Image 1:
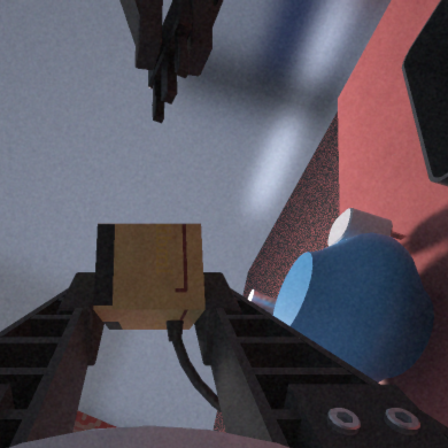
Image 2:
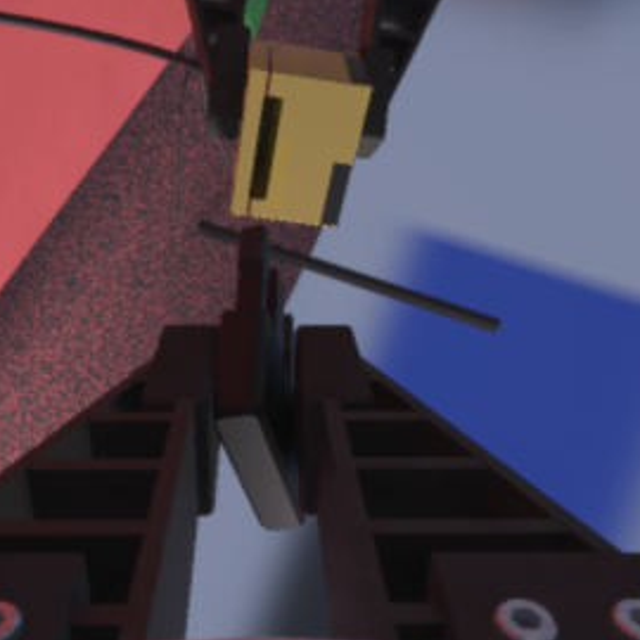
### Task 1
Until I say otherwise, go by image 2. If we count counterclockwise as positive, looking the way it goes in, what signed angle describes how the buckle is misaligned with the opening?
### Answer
22.3°
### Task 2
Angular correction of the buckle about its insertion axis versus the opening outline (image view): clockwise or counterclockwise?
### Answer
clockwise
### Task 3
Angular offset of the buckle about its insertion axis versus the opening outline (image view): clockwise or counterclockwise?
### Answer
counterclockwise
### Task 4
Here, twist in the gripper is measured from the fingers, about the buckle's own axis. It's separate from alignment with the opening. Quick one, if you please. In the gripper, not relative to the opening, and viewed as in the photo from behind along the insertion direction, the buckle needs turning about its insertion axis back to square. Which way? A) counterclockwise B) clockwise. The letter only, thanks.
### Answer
B
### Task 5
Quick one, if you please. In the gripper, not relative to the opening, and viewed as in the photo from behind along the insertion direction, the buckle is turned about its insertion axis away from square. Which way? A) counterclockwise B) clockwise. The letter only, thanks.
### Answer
A
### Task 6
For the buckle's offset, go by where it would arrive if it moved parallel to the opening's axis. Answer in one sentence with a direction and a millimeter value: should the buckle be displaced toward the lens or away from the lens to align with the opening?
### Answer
It should be displaced 1 mm away from the lens.
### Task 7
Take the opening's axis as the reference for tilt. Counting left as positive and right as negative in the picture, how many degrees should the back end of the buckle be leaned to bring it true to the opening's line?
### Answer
-2.3°
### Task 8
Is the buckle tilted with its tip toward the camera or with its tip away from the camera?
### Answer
It's tilted 8.6° with its tip toward the camera.
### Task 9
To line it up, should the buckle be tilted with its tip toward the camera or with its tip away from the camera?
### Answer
Tilt it 8.6° with its tip away from the camera.
